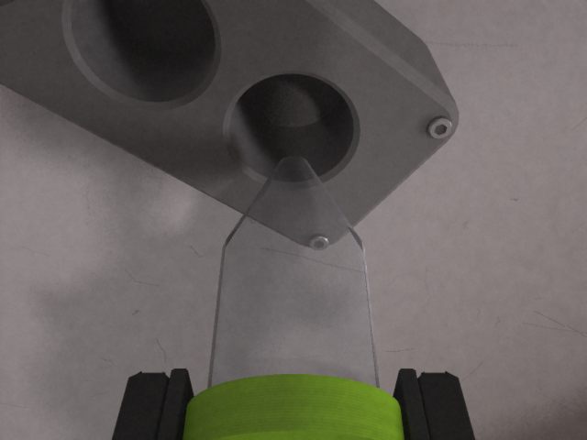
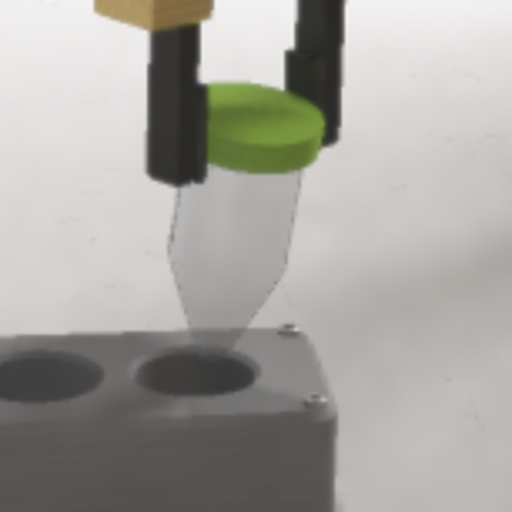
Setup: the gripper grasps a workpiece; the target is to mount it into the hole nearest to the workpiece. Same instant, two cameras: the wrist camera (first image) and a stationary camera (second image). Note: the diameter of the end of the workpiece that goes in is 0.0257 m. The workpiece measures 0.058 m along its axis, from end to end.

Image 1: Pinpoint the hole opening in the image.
(291, 135)
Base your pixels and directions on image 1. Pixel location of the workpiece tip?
(293, 166)
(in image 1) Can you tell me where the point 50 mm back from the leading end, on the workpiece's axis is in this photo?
(293, 407)
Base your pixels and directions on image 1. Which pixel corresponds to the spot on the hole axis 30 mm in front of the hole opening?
(291, 230)
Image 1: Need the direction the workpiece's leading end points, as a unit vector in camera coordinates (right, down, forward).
[0.00, -0.78, 0.63]
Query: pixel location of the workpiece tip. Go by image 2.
(210, 353)
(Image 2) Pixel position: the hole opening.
(194, 370)
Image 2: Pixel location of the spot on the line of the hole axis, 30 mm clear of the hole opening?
(198, 240)
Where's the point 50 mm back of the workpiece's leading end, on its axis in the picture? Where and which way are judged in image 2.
(245, 146)
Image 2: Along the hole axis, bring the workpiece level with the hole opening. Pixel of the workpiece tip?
(210, 376)
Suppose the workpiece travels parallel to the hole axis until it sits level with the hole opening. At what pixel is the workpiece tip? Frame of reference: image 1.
(293, 152)
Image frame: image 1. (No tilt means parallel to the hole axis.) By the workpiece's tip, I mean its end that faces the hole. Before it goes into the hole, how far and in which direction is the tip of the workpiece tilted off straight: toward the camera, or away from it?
10° toward the camera
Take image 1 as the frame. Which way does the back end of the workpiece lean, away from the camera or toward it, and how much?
Away from the camera, 10 degrees.
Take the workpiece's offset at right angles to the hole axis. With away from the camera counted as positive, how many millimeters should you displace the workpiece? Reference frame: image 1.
-4.4 mm
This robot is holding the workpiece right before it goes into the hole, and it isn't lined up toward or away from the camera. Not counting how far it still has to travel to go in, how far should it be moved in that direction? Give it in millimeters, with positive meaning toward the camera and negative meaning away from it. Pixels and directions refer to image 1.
+4.4 mm
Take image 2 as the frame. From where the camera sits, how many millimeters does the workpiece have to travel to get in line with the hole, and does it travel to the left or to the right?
3.3 mm, to the left
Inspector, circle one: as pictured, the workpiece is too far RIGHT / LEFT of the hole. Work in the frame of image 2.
Right
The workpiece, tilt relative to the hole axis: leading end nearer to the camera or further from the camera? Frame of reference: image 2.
Further
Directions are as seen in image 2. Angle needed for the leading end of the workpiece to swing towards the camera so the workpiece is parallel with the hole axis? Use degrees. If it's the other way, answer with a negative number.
7
